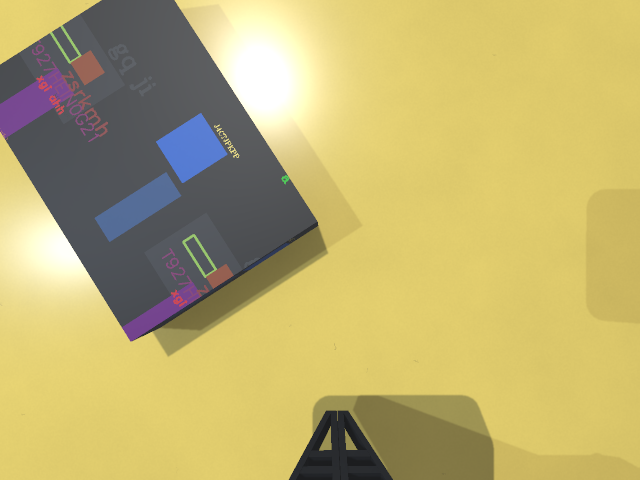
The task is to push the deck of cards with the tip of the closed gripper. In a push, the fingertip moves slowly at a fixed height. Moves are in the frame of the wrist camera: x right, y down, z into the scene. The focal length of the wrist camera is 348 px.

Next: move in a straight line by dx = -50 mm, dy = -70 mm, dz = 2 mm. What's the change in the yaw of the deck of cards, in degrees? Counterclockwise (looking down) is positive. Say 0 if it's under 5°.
0

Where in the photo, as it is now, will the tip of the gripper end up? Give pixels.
(189, 206)

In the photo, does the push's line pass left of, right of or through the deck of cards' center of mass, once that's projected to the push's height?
Through it
